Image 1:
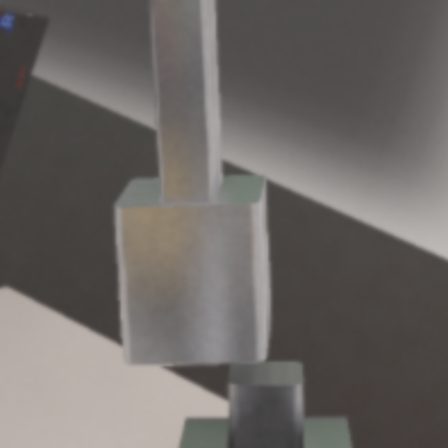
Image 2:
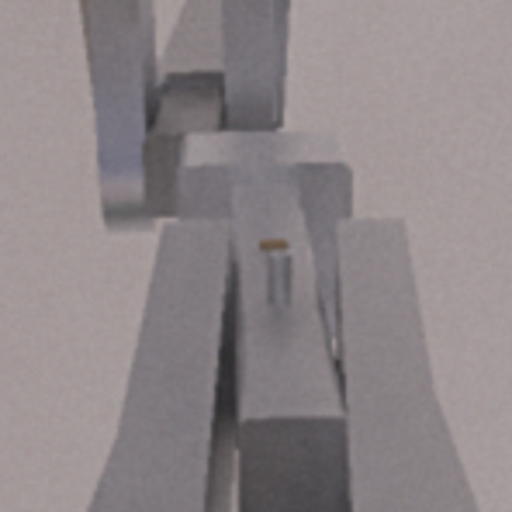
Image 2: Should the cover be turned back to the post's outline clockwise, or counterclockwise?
counterclockwise

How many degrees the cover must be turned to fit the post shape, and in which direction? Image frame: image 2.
2° counterclockwise

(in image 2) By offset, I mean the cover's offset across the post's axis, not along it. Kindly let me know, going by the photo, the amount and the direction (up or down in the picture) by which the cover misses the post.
Down, 2.5 mm

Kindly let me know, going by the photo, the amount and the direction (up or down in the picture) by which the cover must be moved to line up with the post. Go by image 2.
Up, 2.5 mm

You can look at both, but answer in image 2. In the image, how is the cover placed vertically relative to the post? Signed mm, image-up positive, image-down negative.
-2.5 mm

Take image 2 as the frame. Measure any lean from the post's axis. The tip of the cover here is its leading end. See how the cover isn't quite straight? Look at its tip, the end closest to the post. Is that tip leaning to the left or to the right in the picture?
Left

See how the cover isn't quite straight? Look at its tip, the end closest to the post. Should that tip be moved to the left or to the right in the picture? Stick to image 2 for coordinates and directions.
Right

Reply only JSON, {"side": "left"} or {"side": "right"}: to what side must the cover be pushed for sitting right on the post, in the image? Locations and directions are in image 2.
{"side": "left"}

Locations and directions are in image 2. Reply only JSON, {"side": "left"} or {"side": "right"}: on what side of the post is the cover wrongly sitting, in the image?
{"side": "right"}
